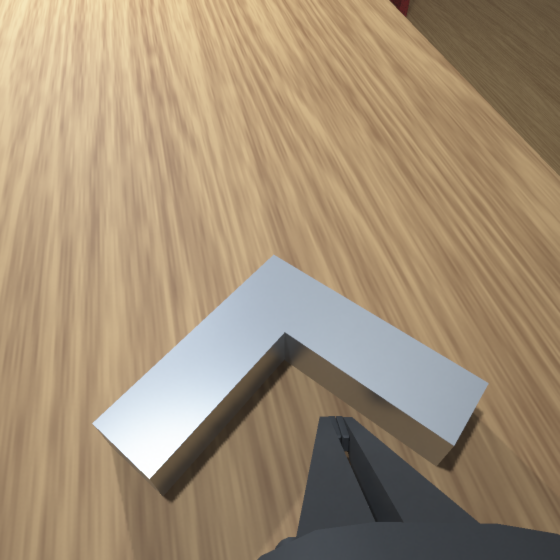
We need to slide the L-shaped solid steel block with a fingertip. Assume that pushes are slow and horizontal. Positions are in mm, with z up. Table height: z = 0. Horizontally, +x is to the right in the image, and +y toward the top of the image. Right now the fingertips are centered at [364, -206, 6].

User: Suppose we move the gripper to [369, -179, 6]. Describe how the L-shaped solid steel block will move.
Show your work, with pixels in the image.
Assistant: The push goes from [335, 422] to [343, 353].
In the image, it goes mostly up.
The center of mass is at [288, 365]. Projected to the push's height, it's at [288, 370].
The push's line passes right of the center of mass.
Pushing up, right of the center of mass, turns it counterclockwise.
Answer: It slides, and turns counterclockwise by about 20° (seen from above).
